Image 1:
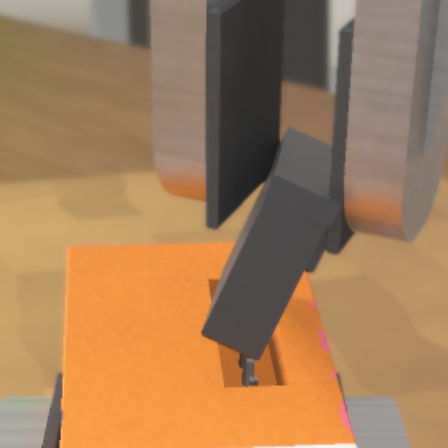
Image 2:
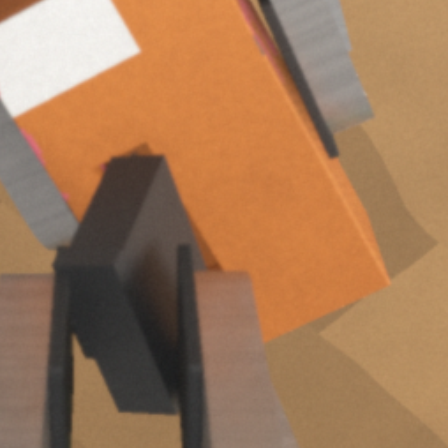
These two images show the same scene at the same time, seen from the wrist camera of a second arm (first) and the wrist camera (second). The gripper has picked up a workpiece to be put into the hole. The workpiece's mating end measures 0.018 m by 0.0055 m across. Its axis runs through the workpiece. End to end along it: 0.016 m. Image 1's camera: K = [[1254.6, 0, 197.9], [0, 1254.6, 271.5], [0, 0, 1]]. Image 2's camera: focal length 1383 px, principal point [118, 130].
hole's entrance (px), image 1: [247, 328]
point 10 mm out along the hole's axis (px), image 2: [166, 277]

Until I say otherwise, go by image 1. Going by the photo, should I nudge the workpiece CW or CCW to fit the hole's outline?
Nudge it 14° CCW.

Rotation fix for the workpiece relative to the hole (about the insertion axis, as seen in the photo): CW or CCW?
CCW
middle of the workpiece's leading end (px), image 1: [238, 313]
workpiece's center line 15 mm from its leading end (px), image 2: [118, 336]
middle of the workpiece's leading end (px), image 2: [165, 223]

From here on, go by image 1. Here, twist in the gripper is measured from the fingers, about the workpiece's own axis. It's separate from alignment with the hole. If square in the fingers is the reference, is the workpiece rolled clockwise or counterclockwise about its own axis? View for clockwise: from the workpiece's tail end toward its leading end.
counterclockwise

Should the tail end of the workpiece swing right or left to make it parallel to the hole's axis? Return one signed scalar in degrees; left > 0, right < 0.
23

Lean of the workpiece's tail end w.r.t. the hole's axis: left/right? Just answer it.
right

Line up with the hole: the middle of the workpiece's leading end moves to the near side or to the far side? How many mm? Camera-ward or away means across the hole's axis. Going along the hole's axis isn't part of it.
far side, 1.9 mm

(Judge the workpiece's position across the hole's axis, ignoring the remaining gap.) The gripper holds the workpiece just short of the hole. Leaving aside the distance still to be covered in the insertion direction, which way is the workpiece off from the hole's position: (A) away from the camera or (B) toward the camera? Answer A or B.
B
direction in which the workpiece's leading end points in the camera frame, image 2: [0.31, -0.64, 0.71]
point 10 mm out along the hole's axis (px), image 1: [250, 235]
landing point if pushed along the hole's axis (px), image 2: [165, 209]
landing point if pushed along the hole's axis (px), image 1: [238, 339]
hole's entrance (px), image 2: [164, 228]

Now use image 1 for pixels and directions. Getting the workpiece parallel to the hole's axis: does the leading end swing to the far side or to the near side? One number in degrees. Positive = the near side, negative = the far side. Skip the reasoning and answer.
-10

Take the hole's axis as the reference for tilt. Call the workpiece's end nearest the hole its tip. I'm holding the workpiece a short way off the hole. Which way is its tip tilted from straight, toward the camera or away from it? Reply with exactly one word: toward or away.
toward
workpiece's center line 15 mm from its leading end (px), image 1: [309, 169]
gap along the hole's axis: 2.9 mm

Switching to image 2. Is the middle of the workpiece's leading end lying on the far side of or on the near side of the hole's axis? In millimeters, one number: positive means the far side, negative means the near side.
-2.1

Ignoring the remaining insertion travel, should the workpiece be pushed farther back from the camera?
Yes.
